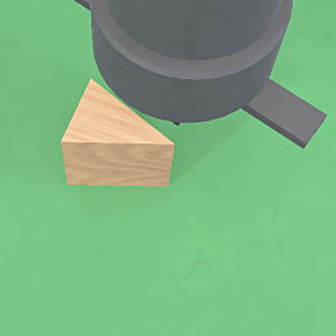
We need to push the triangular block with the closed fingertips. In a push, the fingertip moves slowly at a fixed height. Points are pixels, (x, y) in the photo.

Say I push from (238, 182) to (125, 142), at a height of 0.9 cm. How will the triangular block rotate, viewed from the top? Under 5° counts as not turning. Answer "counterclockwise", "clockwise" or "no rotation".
no rotation
